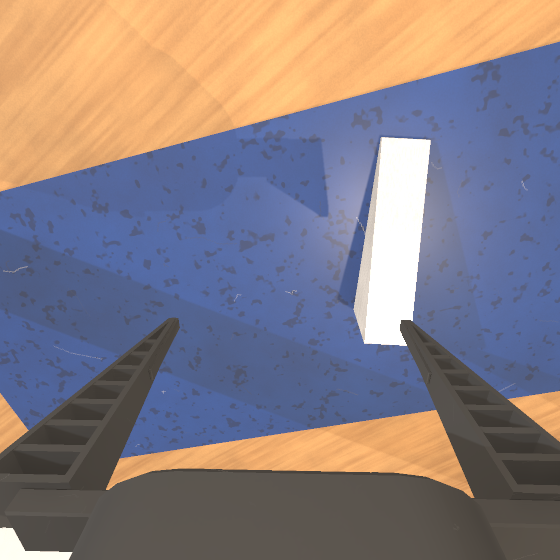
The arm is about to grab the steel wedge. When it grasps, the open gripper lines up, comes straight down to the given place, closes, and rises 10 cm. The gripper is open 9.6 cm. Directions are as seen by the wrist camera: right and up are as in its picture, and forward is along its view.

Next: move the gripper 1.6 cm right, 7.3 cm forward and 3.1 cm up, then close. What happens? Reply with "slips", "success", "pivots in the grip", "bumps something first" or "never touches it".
bumps something first
